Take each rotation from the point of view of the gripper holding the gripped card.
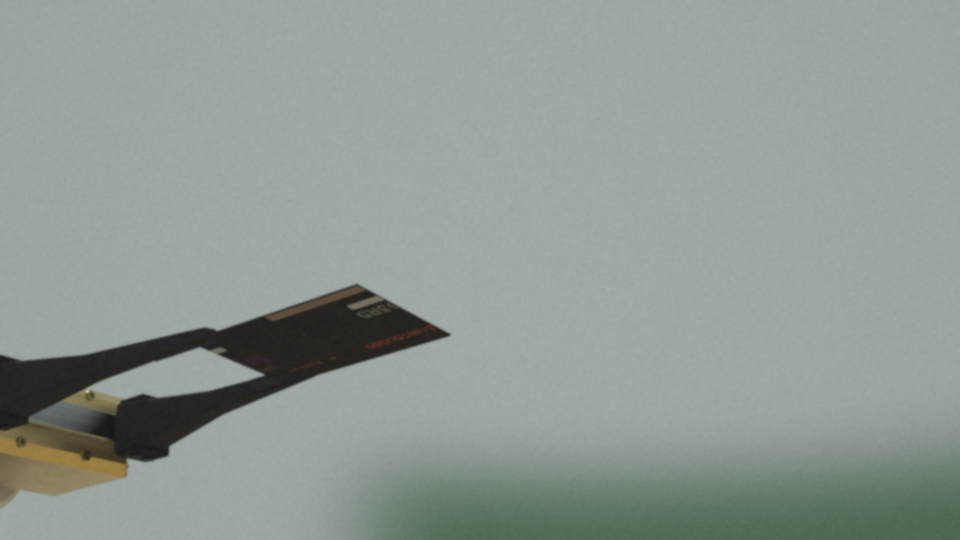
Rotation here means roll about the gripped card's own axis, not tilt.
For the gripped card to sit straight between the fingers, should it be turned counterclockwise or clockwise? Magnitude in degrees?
Clockwise, 4.7°
